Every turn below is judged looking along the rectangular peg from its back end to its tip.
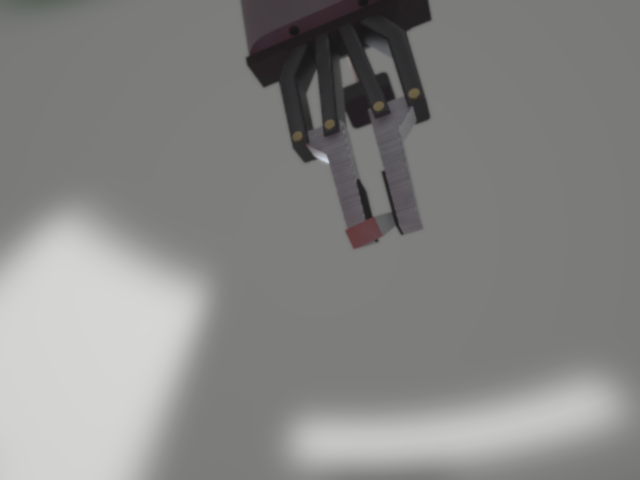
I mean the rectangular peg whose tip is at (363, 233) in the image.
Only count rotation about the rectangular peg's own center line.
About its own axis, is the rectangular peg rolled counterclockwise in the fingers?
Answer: No
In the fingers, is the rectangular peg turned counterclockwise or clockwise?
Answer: Clockwise
